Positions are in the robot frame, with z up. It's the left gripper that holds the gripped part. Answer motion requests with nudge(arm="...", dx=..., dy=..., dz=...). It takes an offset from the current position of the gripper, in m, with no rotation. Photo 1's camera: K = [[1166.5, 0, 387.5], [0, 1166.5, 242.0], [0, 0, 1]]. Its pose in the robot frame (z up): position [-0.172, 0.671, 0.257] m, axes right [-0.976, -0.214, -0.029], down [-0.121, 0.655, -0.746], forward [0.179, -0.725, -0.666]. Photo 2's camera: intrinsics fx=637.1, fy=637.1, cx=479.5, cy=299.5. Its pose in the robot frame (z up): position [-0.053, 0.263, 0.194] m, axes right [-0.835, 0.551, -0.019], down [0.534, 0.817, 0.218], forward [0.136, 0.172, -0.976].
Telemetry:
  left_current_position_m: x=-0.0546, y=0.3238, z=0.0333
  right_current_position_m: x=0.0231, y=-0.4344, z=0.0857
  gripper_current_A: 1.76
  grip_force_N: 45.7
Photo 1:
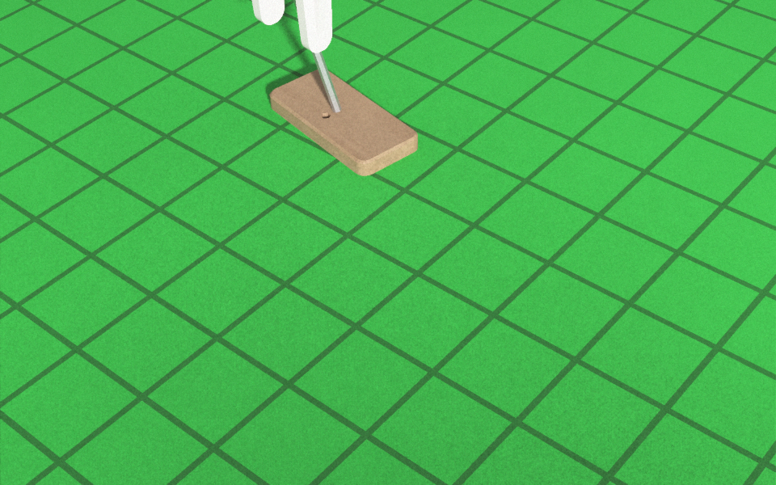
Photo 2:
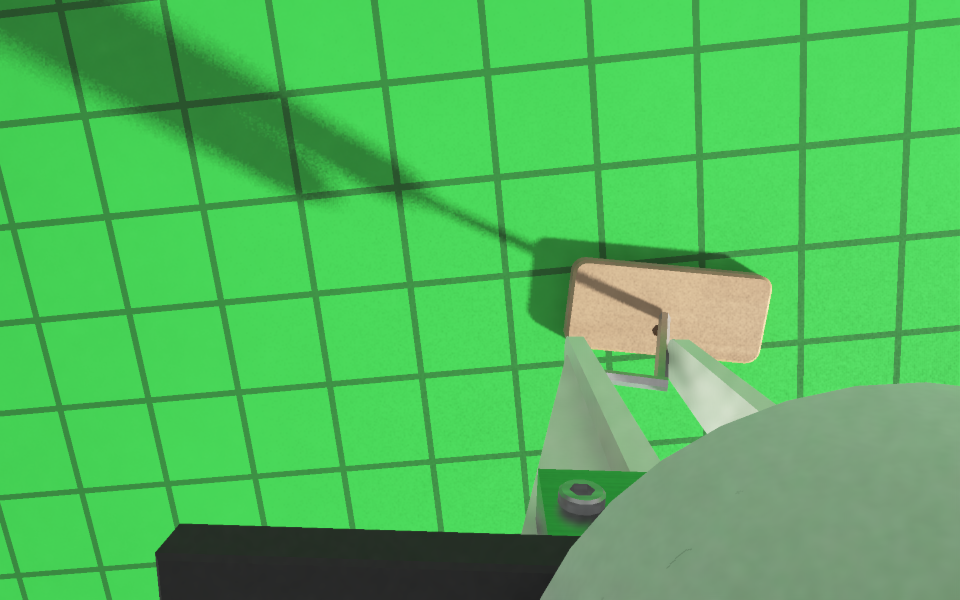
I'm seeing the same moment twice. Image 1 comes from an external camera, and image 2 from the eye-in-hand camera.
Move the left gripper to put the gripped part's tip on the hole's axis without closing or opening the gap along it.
nudge(arm="left", dx=0.0038, dy=0.0029, dz=0.0000)

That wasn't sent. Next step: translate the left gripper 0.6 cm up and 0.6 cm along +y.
nudge(arm="left", dx=0.0000, dy=0.0060, dz=0.0060)
